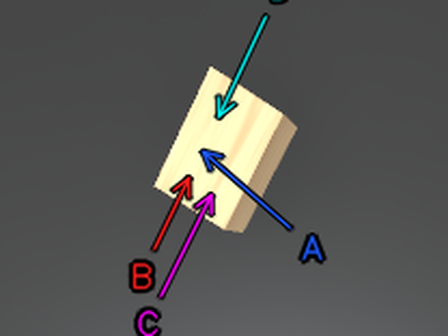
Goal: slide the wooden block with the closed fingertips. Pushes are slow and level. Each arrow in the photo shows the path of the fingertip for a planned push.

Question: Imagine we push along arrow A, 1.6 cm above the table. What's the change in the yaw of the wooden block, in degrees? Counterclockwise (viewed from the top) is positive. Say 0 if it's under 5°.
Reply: -48
